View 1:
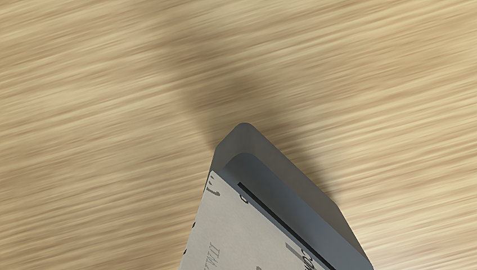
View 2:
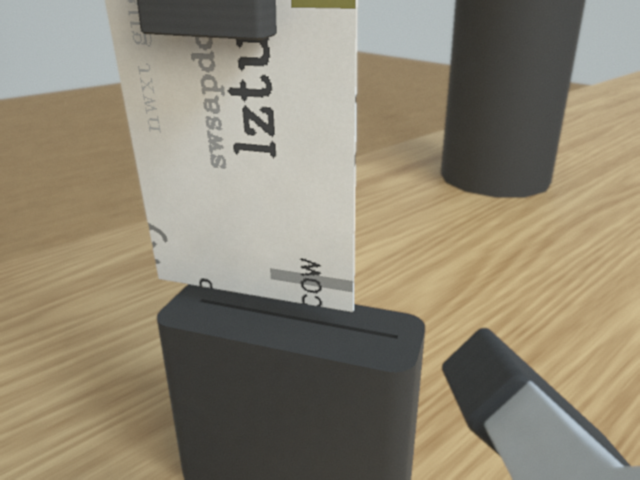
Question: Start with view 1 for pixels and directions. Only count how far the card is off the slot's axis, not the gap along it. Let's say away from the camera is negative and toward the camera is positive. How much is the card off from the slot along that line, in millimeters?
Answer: +8 mm
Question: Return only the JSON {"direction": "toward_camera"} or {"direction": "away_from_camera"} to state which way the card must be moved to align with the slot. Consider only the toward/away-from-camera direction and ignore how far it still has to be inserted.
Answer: {"direction": "away_from_camera"}
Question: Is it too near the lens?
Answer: Yes
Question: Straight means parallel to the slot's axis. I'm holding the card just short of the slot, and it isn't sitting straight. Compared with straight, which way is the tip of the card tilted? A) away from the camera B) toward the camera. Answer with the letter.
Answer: B
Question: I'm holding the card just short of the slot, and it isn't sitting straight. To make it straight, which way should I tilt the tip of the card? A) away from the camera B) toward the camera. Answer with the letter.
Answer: A
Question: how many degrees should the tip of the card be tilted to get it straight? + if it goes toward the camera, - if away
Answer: -1.8°
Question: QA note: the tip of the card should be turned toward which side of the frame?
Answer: Left
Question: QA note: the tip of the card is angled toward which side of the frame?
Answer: Right
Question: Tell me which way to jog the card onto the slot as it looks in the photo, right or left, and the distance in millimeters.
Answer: Right, 7 millimeters
